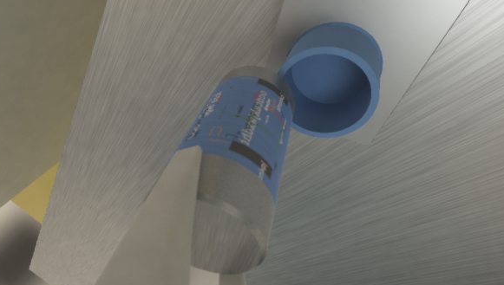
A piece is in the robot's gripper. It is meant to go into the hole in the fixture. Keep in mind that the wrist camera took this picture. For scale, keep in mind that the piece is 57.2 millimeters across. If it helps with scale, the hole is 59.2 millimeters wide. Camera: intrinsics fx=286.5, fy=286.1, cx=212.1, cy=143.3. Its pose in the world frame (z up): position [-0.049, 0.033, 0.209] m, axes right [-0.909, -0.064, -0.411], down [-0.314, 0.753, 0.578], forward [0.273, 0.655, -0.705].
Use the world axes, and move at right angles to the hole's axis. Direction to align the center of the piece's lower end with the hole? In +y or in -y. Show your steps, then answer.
Move right ≈ 40.3 mm, along [-0.99, 0.16, 0.00]
Move away from the camera ≈ -18.5 mm, along [0.16, 0.99, 0.00]
y: 40.3 × 0.16 + -18.5 × 0.99 = -11.9 mm
Answer: -y

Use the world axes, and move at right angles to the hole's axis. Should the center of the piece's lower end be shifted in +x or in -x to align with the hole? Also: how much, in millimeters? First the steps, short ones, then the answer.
Move right ≈ 40.3 mm, along [-0.99, 0.16, 0.00]
Move away from the camera ≈ -18.5 mm, along [0.16, 0.99, 0.00]
x: 40.3 × -0.99 + -18.5 × 0.16 = -42.9 mm
Answer: -x, 42.9 mm

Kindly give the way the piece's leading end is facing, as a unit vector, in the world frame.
[0.11, 0.00, -0.99]

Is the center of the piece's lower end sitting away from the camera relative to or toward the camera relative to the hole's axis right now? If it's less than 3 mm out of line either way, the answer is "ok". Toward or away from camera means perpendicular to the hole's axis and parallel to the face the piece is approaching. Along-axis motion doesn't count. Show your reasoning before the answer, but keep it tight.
Leading end at [253, 102], hole at [321, 96]
Gap along the axis ≈ 11.8 mm
Pushed straight in, it lands at [258, 94]
Its miss has a component of 23.3 px away from the camera
Scale that way ≈ 1.26 px/mm
Offset = 23.3 / 1.26 = 18.5 mm
Answer: away

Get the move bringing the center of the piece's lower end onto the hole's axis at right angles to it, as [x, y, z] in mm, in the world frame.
[-42.7, -11.8, 0.0]

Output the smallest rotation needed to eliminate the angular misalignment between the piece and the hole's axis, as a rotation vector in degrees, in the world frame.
[0, 6, 0]

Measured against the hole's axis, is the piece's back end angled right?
yes

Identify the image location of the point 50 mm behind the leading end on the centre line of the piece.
[236, 145]

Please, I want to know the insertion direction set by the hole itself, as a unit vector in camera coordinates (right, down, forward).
[0.41, -0.58, 0.71]

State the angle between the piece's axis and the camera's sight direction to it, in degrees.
32°

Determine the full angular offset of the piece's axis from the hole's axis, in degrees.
6°
